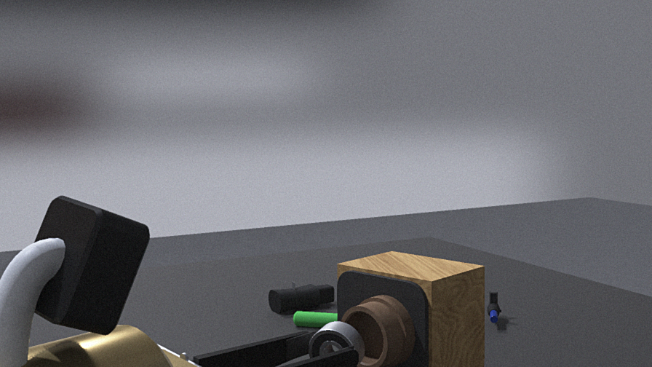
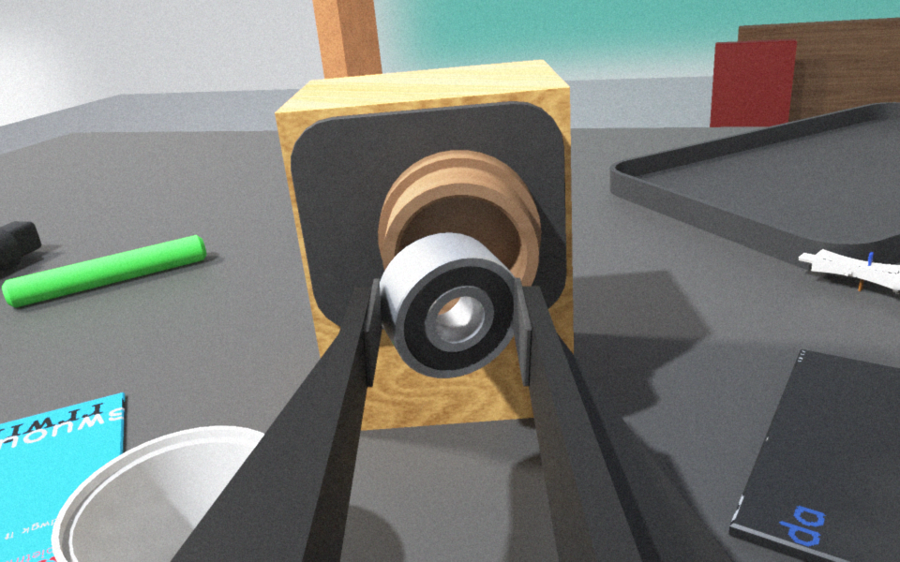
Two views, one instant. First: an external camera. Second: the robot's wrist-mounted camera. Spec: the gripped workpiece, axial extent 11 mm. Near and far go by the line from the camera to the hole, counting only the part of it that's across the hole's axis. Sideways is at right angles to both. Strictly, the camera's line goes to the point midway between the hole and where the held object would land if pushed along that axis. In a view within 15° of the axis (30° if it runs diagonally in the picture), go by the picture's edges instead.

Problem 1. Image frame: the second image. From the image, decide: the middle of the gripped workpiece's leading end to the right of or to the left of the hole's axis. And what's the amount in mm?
left, 4.6 mm
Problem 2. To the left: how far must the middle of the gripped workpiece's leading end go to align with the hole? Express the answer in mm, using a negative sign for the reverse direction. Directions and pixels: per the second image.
-4.6
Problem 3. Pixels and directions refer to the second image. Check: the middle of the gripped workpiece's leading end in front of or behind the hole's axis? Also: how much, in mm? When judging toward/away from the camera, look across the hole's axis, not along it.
behind, 2.6 mm
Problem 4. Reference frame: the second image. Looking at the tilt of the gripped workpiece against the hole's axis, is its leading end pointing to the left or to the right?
left
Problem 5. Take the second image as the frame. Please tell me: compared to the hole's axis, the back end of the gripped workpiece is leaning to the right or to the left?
right
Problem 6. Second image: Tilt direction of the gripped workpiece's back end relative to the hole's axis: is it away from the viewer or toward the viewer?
away
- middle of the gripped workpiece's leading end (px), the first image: (340, 345)
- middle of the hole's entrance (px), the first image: (362, 338)
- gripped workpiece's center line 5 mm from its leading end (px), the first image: (336, 349)
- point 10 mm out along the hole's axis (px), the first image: (349, 342)
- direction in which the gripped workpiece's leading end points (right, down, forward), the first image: [0.41, -0.19, 0.89]
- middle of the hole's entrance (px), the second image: (460, 258)
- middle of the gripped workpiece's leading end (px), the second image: (439, 293)
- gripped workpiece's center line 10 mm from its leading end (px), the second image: (458, 317)
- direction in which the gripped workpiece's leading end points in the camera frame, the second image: [-0.36, -0.43, 0.82]
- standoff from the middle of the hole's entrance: 11.4 mm
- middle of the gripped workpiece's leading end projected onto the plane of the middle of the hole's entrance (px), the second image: (439, 270)
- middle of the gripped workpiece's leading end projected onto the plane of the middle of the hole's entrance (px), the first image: (356, 340)
